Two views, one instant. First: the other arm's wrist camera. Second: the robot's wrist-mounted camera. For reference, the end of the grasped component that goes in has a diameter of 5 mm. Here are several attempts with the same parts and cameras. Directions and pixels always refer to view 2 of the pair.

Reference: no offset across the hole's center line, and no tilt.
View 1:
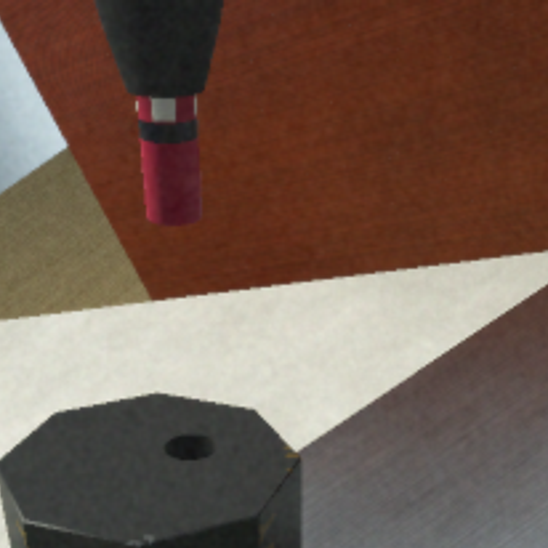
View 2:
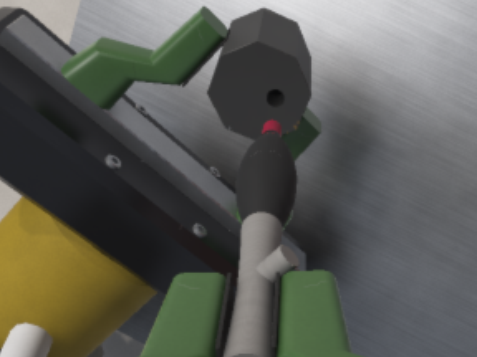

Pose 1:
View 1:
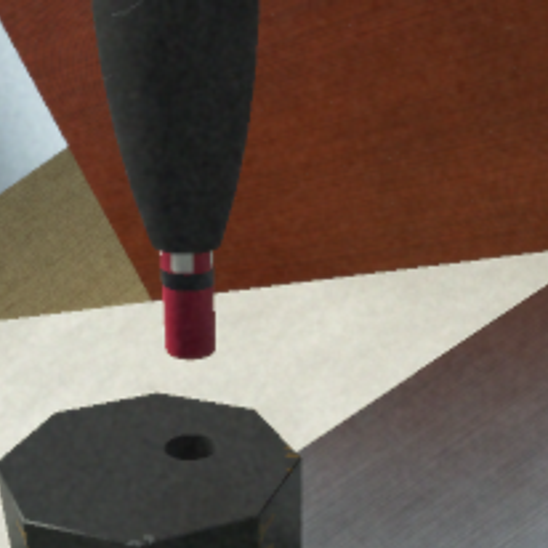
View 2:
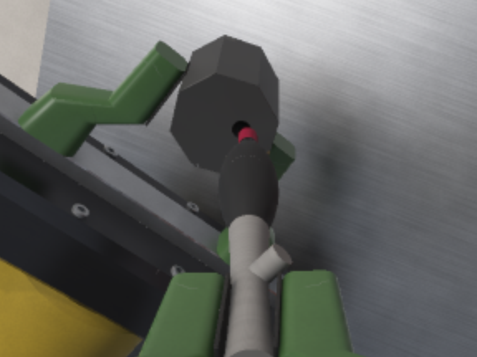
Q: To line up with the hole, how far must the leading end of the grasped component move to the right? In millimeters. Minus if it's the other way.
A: -1.9
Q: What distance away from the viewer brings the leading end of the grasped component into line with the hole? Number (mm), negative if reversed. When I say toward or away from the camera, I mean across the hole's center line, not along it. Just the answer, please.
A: 2.1
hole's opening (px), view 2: [241, 129]
